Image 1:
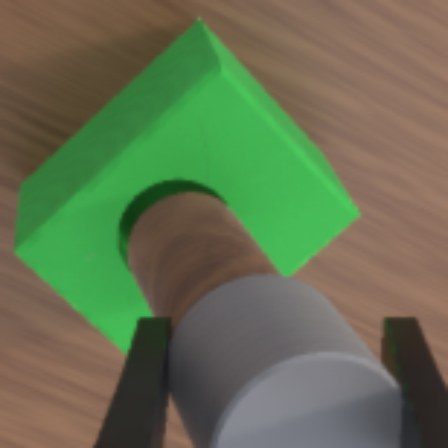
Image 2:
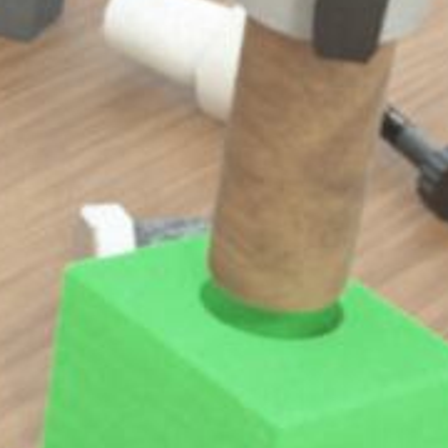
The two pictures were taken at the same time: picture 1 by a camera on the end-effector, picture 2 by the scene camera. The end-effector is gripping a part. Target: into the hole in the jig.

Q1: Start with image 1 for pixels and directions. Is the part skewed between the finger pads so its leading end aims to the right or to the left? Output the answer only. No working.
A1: Left
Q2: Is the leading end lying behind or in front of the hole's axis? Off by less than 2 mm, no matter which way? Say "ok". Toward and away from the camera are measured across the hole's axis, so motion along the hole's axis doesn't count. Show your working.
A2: Image 1: leading end at (186, 249), hole at (177, 236)
Image 2: leading end at (277, 268), hole at (271, 303)
Let g be the gap along the axis, d the offset away from image 1's camera, and s the offset to the right in image 1
s ≈ 0.9 mm
In image 1 it looks 2.1 mm out along the axis: 0.36 g + 0.93 d - 0.01 s = 2.1
In image 2 it looks 4.2 mm out along the axis: 0.89 g - 0.11 d - 0.44 s = 4.2
Solving: g = 5.2 mm, d = 0.3 mm
So: ok
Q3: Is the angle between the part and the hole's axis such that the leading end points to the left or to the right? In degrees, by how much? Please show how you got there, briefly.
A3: Leading end at (186, 249)
50 mm back along its center line: (289, 412)
If it were straight, that would be at (227, 419)
The difference has a component of 62.6 px to the right
At about 9.29 px/mm, that's 62.6 / 9.29 = 6.7 mm
Its back end leans asin(6.7 / 50) = 8° that way, so its leading end points to the left
So: 8° left
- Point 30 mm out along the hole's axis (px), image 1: (196, 321)
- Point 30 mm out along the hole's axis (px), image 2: (310, 72)
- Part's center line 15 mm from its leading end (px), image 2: (296, 161)
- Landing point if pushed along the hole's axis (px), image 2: (270, 307)
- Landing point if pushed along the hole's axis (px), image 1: (183, 236)
